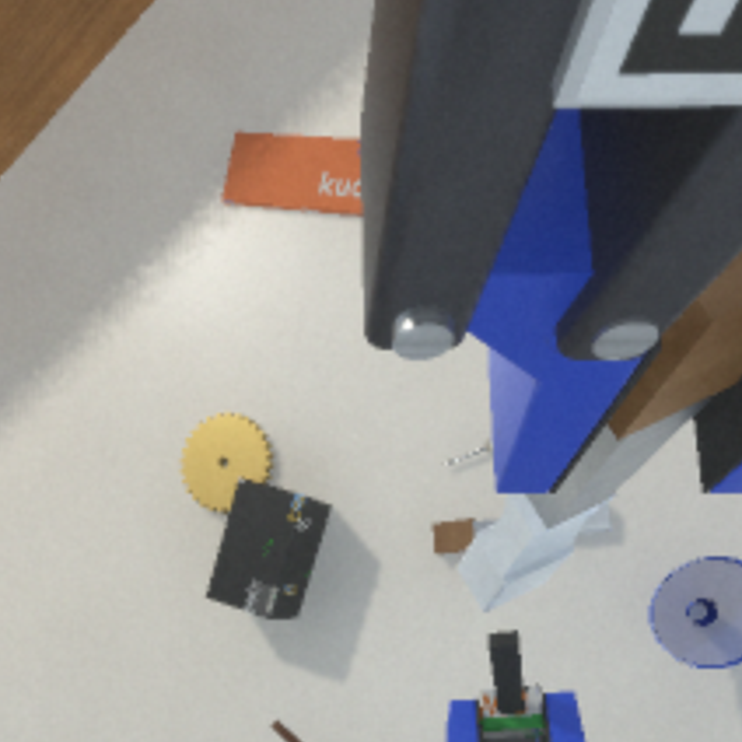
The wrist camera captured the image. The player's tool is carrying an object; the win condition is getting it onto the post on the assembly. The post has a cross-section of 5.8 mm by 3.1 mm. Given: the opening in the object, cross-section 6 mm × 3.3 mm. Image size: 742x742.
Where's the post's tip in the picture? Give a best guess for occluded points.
[503, 638]
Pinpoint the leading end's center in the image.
[500, 574]
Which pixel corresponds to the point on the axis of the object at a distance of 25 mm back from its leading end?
[546, 514]
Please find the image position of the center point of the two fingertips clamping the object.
[621, 416]
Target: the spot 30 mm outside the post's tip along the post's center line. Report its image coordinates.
[494, 554]
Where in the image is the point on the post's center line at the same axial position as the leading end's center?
[496, 577]
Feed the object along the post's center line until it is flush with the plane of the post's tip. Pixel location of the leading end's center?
[507, 636]
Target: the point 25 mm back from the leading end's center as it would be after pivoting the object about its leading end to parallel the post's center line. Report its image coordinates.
[491, 484]
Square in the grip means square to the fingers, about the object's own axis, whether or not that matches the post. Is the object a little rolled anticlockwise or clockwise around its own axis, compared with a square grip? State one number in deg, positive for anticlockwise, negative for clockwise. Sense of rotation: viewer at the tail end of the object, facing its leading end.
27
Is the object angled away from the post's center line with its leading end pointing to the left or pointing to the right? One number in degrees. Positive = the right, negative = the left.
-17
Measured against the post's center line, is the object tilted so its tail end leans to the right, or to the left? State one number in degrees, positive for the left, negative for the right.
-17
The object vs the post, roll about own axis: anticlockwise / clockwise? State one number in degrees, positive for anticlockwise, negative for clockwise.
27
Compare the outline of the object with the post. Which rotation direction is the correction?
Clockwise
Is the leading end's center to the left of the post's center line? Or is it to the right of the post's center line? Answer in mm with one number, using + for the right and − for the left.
0.7
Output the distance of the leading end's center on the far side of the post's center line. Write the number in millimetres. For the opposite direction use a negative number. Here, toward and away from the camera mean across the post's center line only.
0.4
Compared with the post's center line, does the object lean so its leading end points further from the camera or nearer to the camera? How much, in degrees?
13° further
